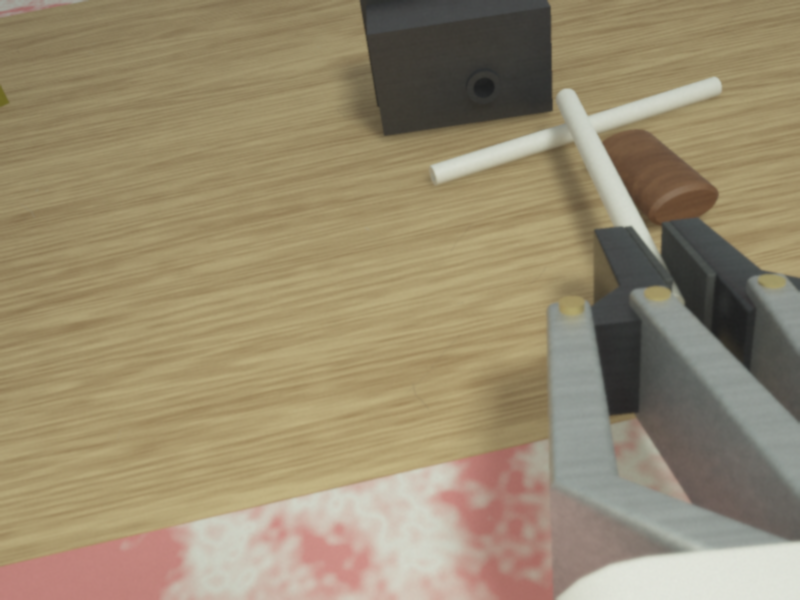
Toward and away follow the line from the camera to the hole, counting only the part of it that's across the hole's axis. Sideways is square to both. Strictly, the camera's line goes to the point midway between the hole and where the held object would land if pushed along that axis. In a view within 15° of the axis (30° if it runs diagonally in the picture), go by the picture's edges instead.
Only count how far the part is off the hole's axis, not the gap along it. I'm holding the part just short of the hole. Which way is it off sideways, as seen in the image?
Right.
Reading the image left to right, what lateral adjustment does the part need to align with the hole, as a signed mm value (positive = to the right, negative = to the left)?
-22 mm
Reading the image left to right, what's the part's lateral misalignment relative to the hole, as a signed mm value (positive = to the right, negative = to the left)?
+22 mm
